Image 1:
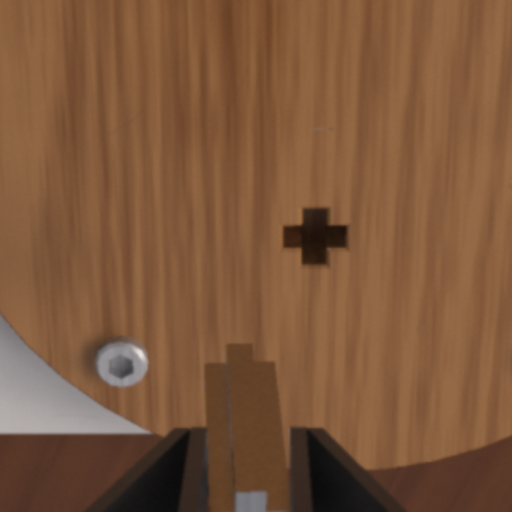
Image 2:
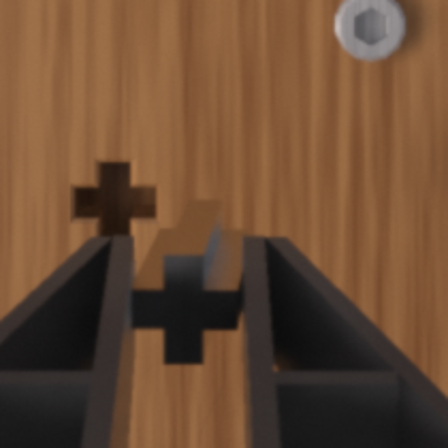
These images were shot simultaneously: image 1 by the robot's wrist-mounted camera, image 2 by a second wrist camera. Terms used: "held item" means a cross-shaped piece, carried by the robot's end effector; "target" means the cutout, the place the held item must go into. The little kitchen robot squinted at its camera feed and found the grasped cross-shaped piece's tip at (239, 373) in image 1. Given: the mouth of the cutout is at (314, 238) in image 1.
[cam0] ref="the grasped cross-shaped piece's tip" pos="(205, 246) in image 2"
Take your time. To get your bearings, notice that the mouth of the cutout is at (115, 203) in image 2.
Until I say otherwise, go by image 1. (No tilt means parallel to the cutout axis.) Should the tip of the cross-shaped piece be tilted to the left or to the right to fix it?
The tip should be tilted to the right.

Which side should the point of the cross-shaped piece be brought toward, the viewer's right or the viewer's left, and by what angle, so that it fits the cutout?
The viewer's right, 3.4°
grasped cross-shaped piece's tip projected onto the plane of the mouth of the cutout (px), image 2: (207, 181)
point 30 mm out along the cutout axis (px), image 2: (96, 280)

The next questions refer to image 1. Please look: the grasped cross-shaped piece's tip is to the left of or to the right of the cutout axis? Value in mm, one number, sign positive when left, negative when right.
+8.9

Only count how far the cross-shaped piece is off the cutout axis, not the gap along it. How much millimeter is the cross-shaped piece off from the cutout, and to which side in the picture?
8.9 mm to the left

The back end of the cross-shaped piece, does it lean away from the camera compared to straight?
Yes

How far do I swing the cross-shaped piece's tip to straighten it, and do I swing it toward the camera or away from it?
2.5°, away from the camera
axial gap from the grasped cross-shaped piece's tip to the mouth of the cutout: 27.0 mm
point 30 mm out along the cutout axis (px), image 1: (323, 371)
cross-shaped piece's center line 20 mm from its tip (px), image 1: (248, 496)

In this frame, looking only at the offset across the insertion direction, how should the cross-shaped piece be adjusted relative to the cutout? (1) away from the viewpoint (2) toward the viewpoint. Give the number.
2

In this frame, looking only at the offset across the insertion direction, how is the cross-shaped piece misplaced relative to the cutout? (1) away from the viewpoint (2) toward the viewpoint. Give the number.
1
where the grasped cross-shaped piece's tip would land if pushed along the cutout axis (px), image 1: (243, 253)
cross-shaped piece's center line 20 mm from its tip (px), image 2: (187, 297)

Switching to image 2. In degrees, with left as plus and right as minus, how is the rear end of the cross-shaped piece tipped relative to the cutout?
+3.5°

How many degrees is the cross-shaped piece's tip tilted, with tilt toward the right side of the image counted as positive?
3.5°
